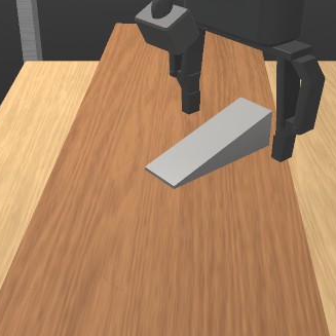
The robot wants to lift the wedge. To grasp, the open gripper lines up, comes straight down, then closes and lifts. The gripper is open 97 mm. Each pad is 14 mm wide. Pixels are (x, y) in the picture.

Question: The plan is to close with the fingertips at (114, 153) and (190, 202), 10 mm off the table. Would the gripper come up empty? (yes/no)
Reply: yes
